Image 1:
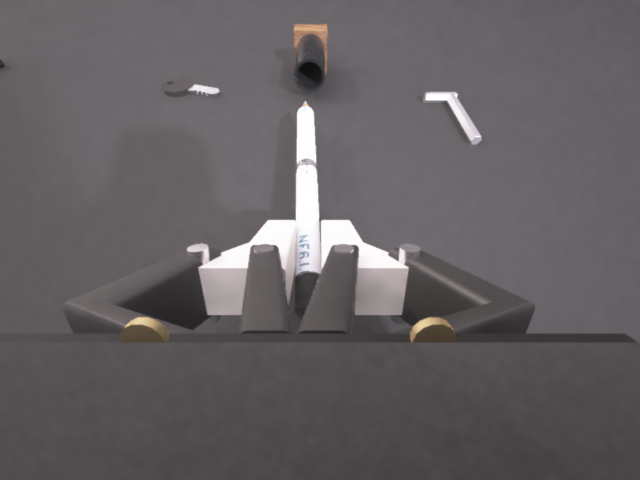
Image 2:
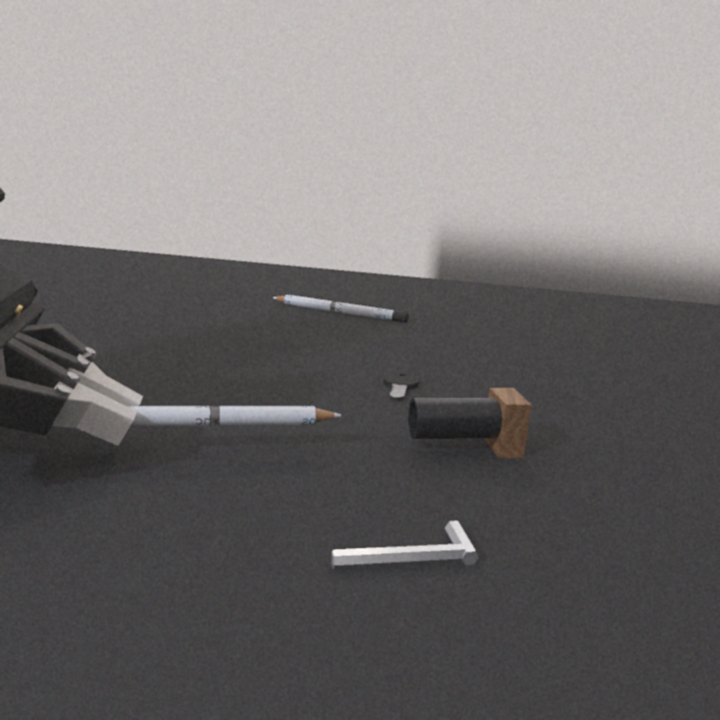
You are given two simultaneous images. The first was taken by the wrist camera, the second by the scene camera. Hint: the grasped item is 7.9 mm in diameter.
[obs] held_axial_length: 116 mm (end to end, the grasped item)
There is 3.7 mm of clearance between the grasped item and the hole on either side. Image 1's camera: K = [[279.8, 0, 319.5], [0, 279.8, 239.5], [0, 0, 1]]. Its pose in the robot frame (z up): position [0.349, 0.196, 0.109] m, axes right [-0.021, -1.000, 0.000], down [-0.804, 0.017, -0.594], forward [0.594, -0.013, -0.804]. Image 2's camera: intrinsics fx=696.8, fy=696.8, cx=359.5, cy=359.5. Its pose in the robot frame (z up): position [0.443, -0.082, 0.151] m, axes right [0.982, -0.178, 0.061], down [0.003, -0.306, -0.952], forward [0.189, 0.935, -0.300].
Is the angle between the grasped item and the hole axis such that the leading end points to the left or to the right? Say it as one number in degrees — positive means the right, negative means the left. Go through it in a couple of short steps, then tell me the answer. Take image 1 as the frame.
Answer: Leading end at [305, 102]
50 mm back along its center line: [306, 162]
If it were straight, that would be at [301, 164]
The difference has a component of 4.7 px to the right
At about 2.42 px/mm, that's 4.7 / 2.42 = 1.9 mm
Its tail end leans asin(1.9 / 50) = 2° that way, so its leading end points to the left
Final answer: -2
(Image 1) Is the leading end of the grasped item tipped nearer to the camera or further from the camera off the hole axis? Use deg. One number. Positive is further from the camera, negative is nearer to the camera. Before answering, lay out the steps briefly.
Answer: Leading end at [305, 102]
50 mm back along its center line: [306, 162]
If it were straight, that would be at [301, 164]
The difference has a component of 2.0 px nearer to the camera
At about 1.96 px/mm, that's 2.0 / 1.96 = 1.0 mm
Its tail end leans asin(1.0 / 50) = 1° that way, so its leading end points further from the camera
Final answer: 1
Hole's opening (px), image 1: [309, 75]
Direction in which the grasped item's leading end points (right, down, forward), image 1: [-0.04, -0.79, 0.61]
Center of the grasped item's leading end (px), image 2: [340, 415]
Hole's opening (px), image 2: [412, 418]
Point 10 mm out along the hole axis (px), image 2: [391, 418]
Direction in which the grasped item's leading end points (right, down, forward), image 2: [0.98, 0.01, 0.21]
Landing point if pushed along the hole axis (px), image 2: [412, 415]
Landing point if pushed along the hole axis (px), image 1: [307, 74]
